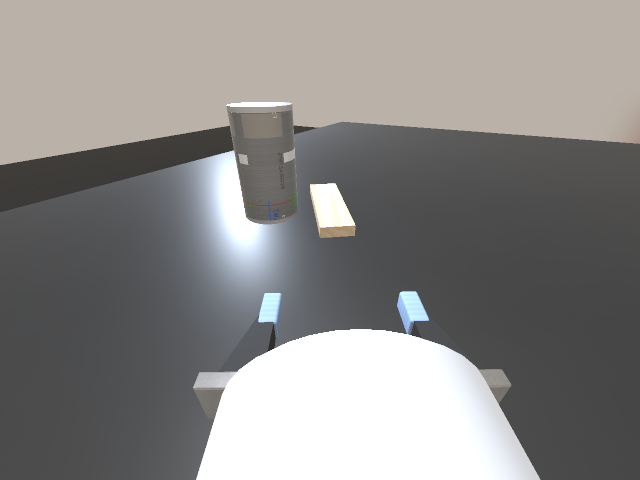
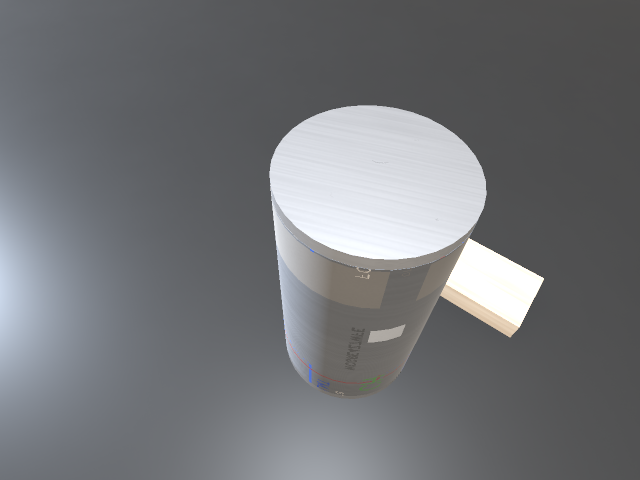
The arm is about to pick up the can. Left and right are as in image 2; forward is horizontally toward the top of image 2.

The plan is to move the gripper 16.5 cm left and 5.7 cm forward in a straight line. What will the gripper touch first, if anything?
Nothing
